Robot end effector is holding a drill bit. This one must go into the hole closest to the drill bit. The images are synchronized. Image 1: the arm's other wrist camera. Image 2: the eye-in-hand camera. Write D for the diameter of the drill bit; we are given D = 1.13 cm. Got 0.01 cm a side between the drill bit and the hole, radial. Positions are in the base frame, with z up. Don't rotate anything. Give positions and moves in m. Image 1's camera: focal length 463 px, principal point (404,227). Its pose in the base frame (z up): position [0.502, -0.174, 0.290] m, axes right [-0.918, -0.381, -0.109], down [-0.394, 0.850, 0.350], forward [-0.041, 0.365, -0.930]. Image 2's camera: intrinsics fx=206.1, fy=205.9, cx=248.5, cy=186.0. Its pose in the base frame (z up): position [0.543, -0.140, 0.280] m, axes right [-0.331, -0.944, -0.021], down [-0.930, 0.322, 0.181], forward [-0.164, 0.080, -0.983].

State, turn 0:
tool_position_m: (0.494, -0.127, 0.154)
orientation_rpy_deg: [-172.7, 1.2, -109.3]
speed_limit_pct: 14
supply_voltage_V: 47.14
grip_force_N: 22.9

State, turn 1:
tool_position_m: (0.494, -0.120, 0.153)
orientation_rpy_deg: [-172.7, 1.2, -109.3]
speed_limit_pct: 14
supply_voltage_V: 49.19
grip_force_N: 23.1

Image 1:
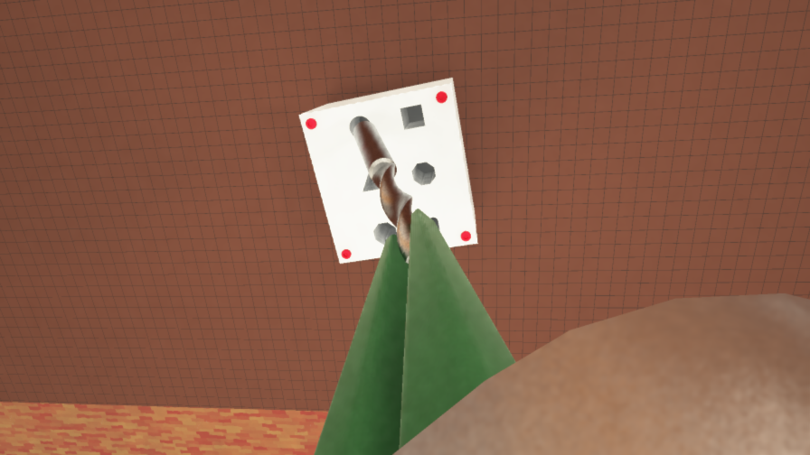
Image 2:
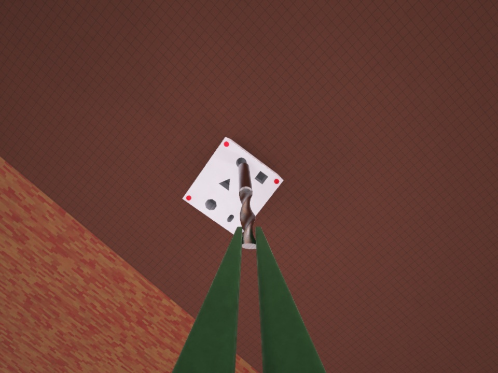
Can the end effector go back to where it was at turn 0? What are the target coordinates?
(0.494, -0.127, 0.154)
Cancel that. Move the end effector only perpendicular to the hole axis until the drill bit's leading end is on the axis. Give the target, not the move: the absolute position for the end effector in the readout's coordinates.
(0.498, -0.118, 0.153)
